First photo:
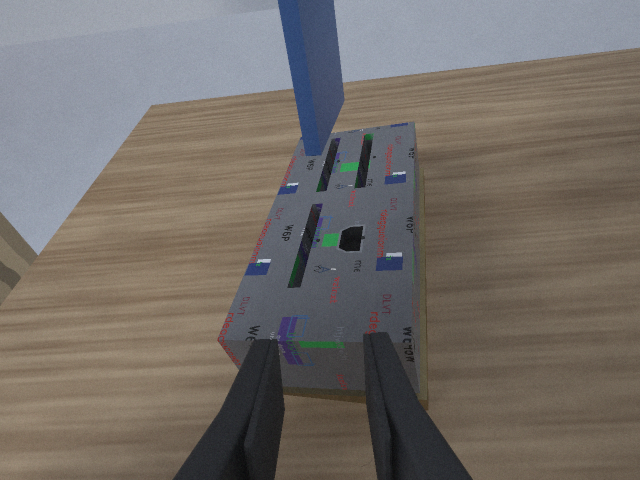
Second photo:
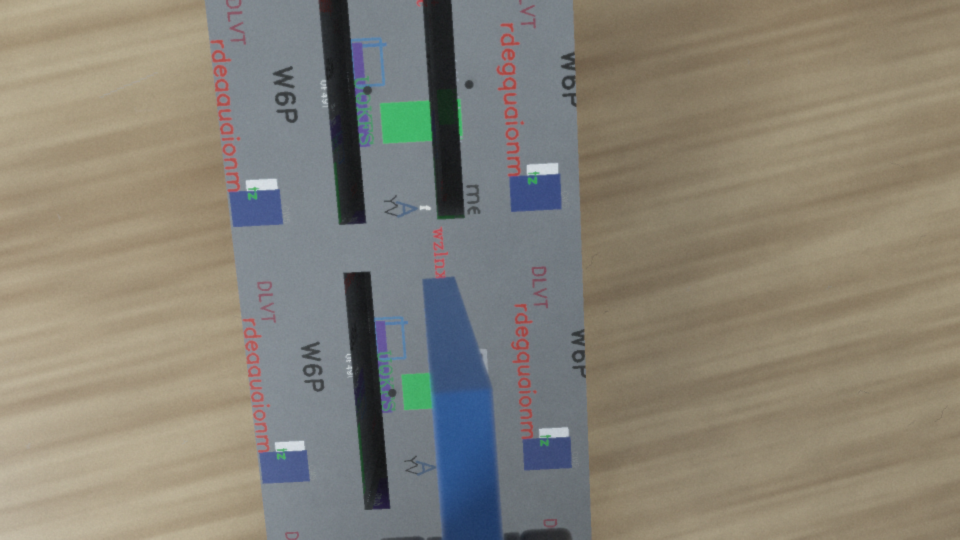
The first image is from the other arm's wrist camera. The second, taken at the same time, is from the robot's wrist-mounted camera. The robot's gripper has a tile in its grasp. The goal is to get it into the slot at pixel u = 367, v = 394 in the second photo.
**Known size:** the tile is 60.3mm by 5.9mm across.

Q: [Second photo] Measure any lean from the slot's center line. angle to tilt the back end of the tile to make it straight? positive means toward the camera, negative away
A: -8°
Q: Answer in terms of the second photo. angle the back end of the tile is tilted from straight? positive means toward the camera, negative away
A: +8°
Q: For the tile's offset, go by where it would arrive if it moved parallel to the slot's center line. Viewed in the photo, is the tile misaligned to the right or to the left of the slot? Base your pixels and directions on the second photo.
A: Right
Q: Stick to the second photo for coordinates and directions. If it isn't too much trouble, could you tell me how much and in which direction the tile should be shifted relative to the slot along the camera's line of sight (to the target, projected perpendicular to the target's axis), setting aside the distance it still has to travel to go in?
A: 17 mm away from the camera
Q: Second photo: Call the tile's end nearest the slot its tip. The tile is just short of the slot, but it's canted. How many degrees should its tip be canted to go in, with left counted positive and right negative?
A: -3°
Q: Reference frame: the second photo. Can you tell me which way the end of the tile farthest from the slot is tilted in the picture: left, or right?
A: Right
